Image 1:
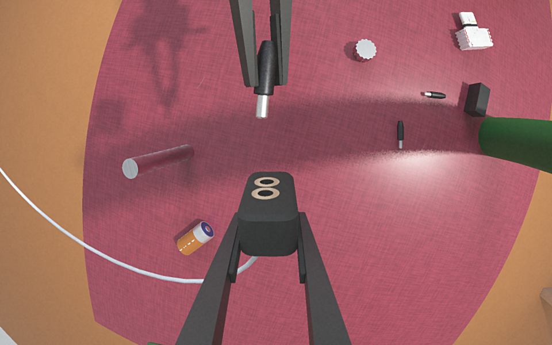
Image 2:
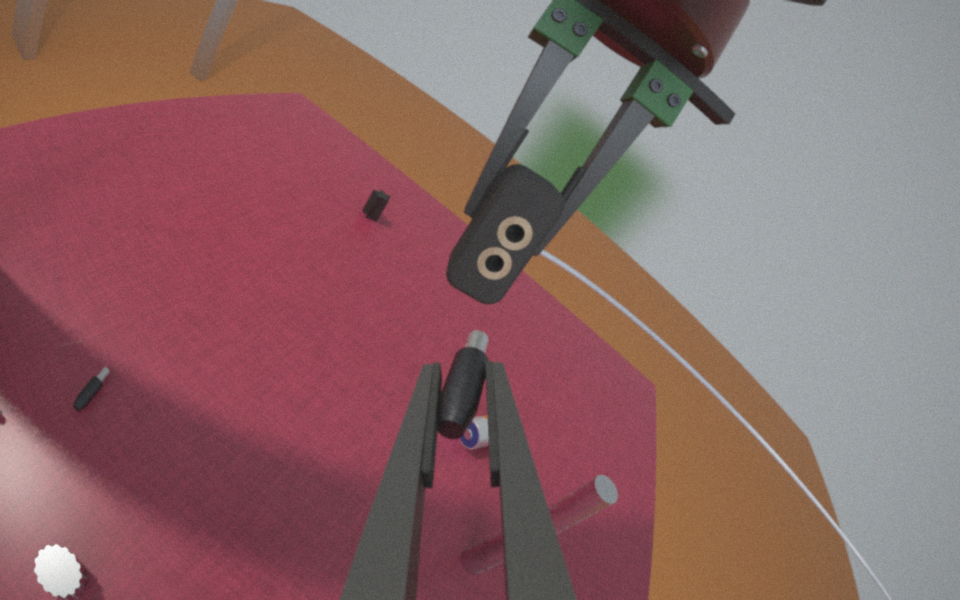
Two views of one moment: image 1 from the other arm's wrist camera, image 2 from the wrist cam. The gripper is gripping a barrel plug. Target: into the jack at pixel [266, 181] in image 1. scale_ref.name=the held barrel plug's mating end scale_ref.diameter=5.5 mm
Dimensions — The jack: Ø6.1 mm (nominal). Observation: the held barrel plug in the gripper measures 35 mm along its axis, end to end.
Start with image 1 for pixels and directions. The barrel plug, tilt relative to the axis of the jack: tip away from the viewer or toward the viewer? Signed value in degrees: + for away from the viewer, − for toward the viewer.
-7

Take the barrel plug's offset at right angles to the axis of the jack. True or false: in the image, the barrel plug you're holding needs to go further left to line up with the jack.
False

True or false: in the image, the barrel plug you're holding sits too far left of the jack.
True

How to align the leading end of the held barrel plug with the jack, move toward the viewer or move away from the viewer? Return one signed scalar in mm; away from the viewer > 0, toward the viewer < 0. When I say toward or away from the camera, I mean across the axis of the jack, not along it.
-12.8

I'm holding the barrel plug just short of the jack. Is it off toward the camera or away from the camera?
It's off away from the camera.

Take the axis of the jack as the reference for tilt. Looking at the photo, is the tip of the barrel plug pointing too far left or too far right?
It's pointing too far left.
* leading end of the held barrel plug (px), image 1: (261, 118)
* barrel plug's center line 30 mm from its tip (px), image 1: (267, 53)
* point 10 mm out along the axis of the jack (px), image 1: (266, 159)
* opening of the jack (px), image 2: (494, 263)
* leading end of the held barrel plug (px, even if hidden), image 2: (478, 337)
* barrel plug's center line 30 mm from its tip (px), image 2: (455, 412)
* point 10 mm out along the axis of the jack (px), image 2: (495, 275)
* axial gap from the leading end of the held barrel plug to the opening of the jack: 25.0 mm
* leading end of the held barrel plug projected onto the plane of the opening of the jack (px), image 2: (479, 298)
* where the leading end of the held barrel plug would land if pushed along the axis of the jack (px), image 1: (262, 171)
